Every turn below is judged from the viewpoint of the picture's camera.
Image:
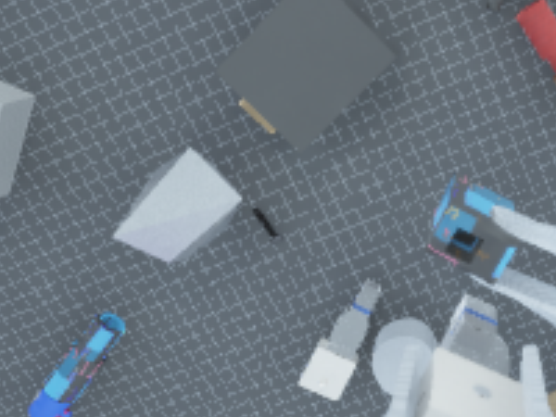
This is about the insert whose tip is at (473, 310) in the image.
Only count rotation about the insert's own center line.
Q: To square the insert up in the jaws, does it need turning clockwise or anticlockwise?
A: Anticlockwise
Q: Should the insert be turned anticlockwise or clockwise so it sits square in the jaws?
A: Anticlockwise
